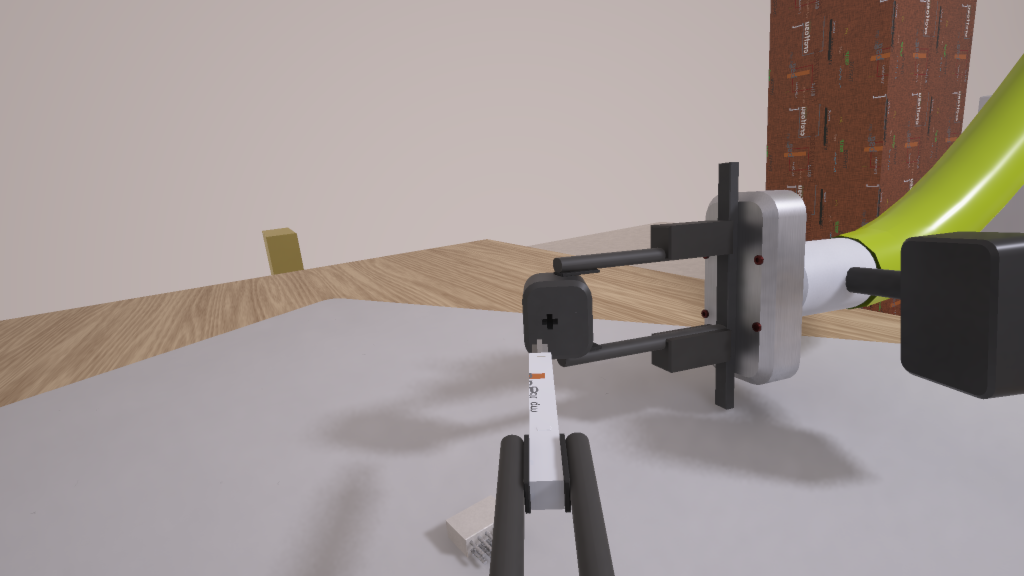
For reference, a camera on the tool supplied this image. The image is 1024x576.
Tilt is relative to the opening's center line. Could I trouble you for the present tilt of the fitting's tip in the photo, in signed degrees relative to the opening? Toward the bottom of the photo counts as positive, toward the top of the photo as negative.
-8°

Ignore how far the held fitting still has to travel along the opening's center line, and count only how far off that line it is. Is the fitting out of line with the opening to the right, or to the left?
left

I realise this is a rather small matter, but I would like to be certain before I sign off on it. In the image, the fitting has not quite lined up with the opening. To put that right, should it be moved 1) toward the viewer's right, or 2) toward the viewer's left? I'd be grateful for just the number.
1

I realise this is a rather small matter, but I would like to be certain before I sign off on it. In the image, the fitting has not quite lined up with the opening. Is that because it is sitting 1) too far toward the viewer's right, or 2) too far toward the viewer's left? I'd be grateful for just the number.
2

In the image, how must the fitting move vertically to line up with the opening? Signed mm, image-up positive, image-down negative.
+7.6 mm

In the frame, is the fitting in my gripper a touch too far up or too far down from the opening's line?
down
